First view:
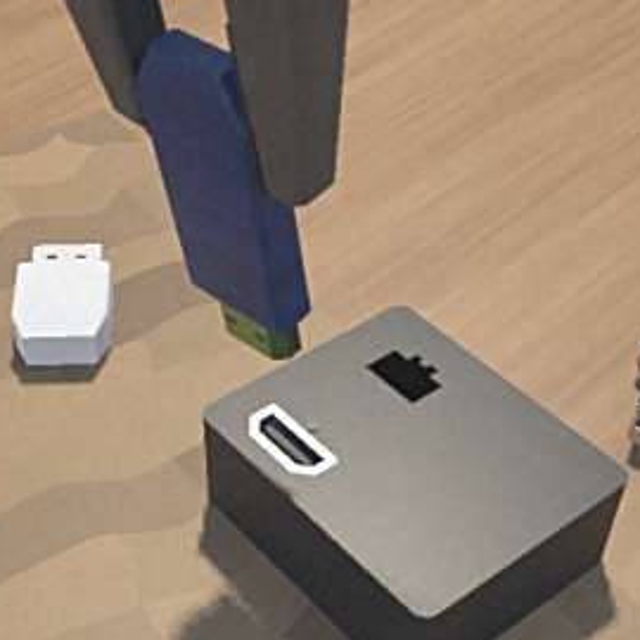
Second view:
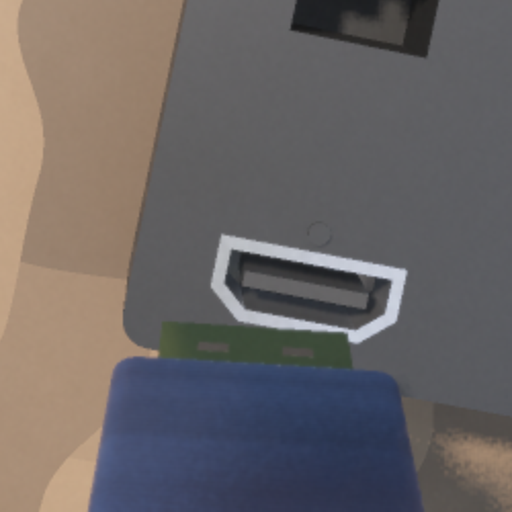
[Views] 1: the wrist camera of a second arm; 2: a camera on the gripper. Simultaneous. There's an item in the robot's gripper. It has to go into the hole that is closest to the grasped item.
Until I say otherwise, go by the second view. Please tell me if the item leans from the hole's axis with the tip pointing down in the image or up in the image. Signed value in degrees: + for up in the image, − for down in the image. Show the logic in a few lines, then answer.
Tip at x=253, y=352
20 mm back along its center line: x=254, y=487
If it were straight, that would be at x=268, y=436
The difference has a component of 52.7 px down in the image
At about 15.44 px/mm, that's 52.7 / 15.44 = 3.4 mm
Its tail end leans asin(3.4 / 20) = 10° that way, so its tip points up in the image
Final answer: +10
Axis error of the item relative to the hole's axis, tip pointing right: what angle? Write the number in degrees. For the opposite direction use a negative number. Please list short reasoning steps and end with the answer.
Tip at x=253, y=352
20 mm back along its center line: x=254, y=487
If it were straight, that would be at x=268, y=436
The difference has a component of 13.8 px left
At about 15.71 px/mm, that's 13.8 / 15.71 = 0.9 mm
Its tail end leans asin(0.9 / 20) = 3° that way, so its tip points right
Final answer: +3
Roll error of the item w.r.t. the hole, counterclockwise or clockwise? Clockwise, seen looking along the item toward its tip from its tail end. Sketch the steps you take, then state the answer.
Across its tip, its midline runs from x=160, y=347 to x=344, y=358
Matched to the hole, that would run from x=162, y=335 to x=342, y=370
So it's rolled about 8° counterclockwise
Final answer: Counterclockwise
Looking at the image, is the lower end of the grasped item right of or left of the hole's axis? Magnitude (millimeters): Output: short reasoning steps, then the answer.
Tip at x=253, y=352, hole at x=306, y=292
Gap along the axis ≈ 19.2 mm
Pushed straight in, it lands at x=241, y=295
Its miss has a component of 64.4 px left
Scale that way ≈ 11.37 px/mm
Offset = 64.4 / 11.37 = 5.7 mm
Final answer: Left, 5.7 mm
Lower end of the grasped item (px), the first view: x=259, y=338
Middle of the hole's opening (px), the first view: x=287, y=442
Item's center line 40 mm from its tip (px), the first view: x=210, y=120
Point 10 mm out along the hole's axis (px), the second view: x=316, y=319
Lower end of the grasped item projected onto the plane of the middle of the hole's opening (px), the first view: x=261, y=427
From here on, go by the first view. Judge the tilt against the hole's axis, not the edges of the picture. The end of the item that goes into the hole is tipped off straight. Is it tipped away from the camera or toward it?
away
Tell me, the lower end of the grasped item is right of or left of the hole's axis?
Left
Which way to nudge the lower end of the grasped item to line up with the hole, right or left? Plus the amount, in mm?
Right, 4.4 mm
